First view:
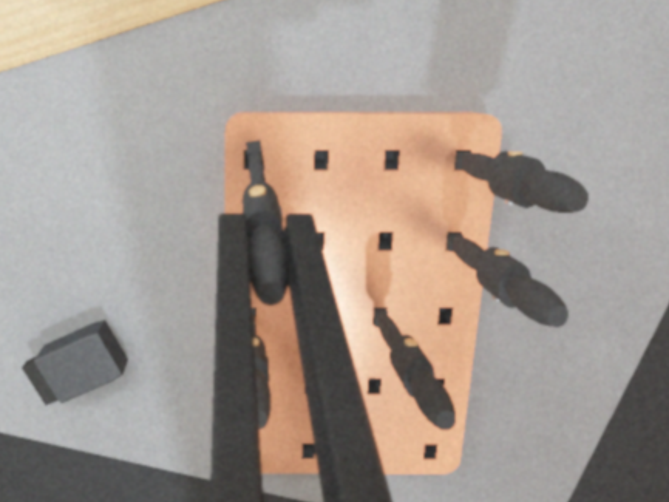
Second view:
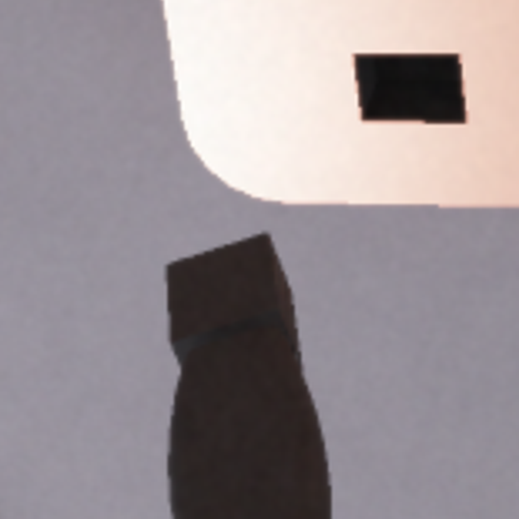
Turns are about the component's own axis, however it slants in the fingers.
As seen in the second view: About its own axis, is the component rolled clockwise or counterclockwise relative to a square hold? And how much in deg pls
Counterclockwise, 11.0°
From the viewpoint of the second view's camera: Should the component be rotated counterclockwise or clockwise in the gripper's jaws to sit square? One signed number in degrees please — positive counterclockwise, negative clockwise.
-11.0
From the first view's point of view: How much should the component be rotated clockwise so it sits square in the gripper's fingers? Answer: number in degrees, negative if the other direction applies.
11.0
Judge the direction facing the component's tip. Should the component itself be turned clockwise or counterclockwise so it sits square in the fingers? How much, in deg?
Counterclockwise, 11.0°
